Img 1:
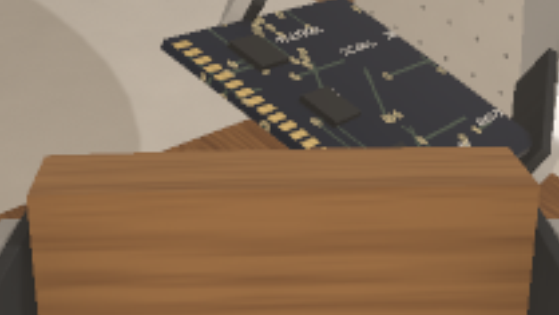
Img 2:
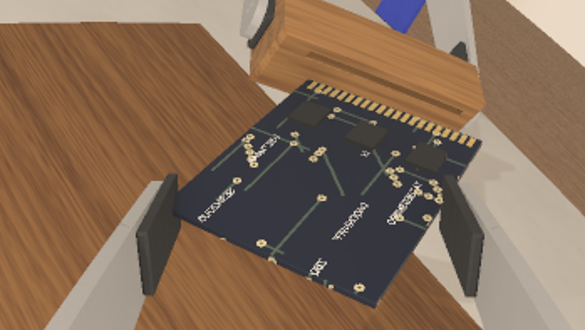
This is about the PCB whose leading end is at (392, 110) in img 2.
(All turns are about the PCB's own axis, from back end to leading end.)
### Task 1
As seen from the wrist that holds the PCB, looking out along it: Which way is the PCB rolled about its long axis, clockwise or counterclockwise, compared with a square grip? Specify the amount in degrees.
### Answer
3° clockwise

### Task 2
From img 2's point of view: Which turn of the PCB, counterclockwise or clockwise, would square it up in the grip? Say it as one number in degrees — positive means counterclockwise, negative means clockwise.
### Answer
3

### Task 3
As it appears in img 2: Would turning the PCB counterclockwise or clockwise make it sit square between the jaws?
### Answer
Counterclockwise

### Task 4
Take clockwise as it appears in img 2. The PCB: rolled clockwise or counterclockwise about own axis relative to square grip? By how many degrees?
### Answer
3° clockwise
